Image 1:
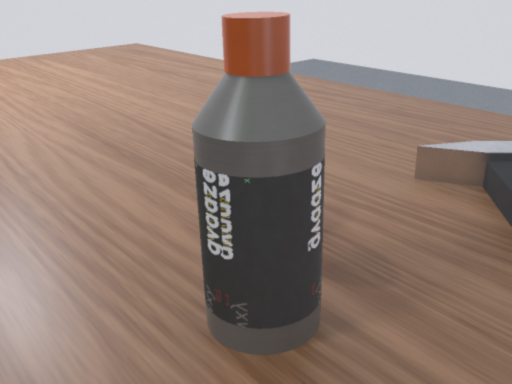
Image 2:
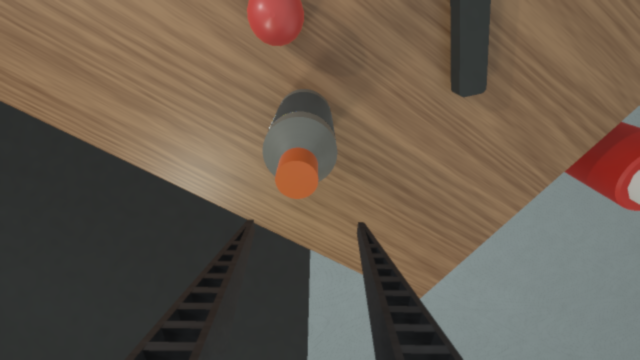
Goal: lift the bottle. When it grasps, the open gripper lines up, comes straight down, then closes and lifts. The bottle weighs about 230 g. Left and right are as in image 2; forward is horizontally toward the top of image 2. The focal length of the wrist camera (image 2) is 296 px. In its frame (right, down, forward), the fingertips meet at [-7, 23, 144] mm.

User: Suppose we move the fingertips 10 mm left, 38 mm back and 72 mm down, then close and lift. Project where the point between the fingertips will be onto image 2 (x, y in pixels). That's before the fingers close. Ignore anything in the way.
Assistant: [297, 209]

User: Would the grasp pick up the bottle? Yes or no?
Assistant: No
